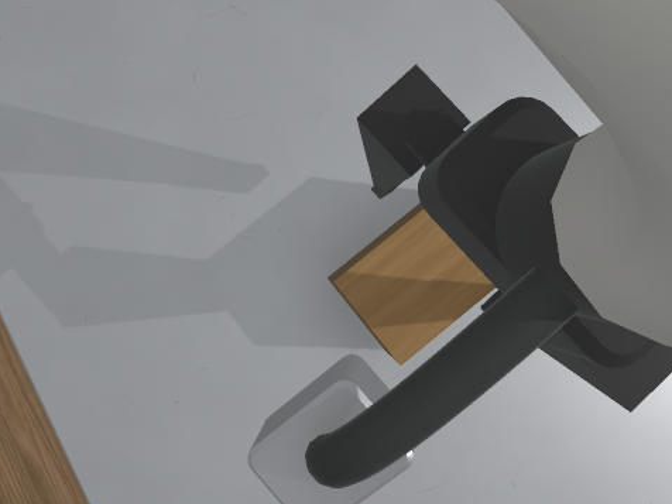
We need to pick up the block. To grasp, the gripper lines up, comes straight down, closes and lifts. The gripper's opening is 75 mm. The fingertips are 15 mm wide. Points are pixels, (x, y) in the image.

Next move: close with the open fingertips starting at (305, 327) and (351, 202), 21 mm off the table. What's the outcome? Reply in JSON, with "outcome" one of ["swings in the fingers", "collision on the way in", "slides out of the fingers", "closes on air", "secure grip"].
{"outcome": "slides out of the fingers"}
